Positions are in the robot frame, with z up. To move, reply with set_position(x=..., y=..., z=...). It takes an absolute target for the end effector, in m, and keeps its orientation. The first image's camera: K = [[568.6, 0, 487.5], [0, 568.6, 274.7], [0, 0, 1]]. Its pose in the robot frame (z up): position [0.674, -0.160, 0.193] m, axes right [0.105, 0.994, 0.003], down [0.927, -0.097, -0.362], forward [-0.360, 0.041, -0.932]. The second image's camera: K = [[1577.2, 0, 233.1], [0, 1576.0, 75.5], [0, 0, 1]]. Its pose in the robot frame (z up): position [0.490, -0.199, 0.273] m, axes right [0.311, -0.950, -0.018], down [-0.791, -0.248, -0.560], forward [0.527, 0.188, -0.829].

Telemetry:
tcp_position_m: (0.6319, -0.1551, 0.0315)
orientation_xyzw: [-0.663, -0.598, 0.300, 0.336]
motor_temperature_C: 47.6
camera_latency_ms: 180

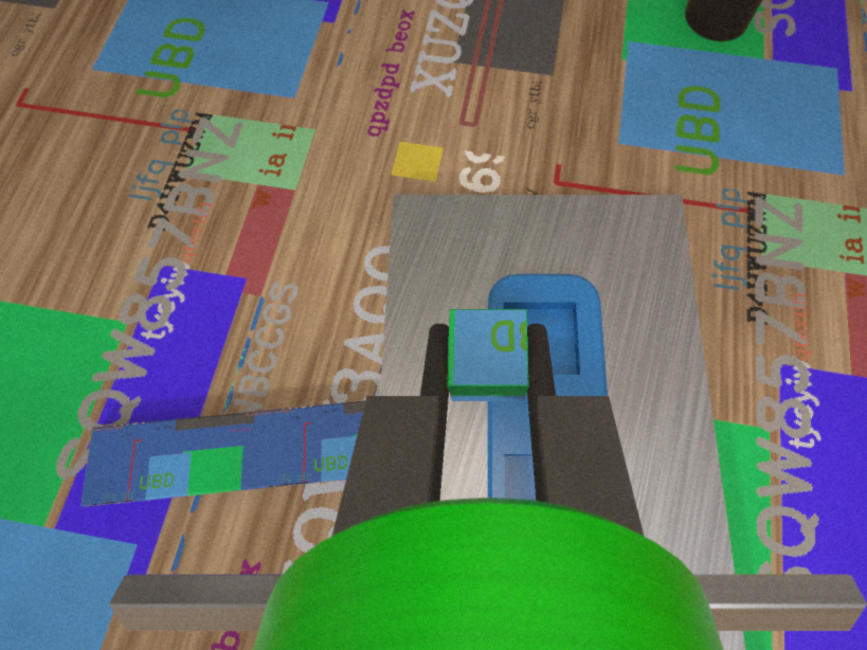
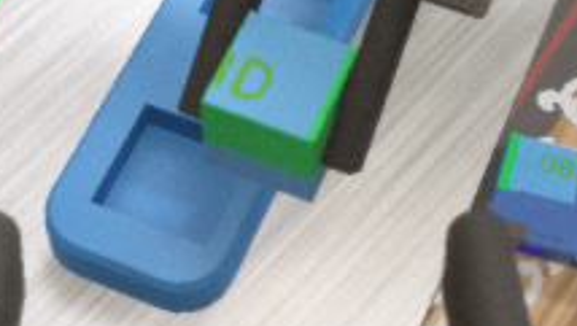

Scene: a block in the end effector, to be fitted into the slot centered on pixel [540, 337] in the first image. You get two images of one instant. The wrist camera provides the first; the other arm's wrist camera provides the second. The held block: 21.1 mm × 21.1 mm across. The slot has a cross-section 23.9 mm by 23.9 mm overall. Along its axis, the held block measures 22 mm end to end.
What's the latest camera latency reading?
180 ms
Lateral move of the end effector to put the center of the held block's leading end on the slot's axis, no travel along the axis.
set_position(x=0.6229, y=-0.1371, z=0.0315)
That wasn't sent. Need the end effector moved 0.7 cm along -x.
set_position(x=0.6249, y=-0.1551, z=0.0315)
